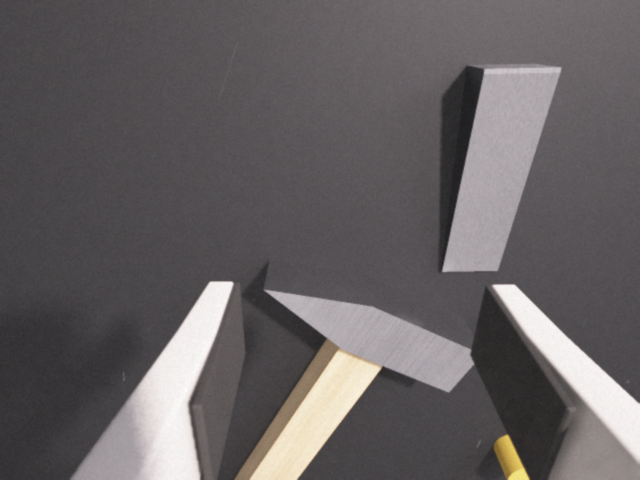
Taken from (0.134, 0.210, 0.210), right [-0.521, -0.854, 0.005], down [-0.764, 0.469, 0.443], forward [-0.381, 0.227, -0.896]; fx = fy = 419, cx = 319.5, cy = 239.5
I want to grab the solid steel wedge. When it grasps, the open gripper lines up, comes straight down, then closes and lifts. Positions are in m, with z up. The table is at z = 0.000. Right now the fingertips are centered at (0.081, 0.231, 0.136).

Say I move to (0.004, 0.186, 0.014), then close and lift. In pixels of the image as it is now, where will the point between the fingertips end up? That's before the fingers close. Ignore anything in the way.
(485, 242)

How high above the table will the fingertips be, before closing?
0.014 m

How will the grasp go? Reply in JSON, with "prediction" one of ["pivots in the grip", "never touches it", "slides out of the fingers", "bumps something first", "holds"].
{"prediction": "never touches it"}

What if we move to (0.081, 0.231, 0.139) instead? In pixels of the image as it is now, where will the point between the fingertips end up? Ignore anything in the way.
(361, 329)

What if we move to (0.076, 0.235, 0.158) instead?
(365, 427)
